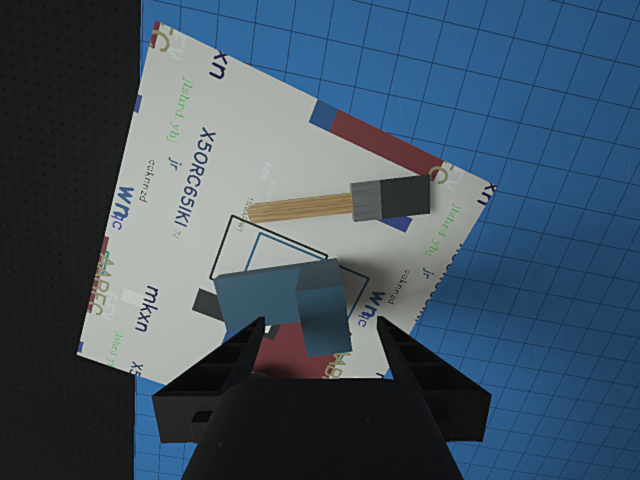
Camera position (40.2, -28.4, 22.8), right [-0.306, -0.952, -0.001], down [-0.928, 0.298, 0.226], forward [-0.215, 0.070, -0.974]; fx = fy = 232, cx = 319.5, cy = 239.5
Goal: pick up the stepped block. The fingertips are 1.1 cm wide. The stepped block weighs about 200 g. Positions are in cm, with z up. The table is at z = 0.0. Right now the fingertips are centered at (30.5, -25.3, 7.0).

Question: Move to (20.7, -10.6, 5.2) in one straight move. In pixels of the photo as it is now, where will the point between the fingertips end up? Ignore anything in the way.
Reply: (207, 439)

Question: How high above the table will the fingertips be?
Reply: 5.2 cm

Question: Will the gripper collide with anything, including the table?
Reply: Yes.
